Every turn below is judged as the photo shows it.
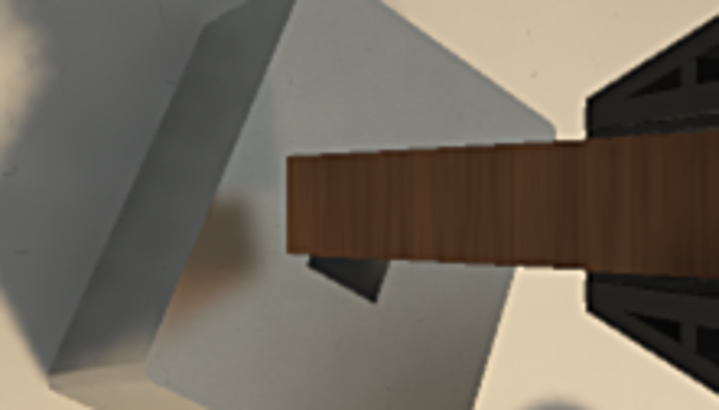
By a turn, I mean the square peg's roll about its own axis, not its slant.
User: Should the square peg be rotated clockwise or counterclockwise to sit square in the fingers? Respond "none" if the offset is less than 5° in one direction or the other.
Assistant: none
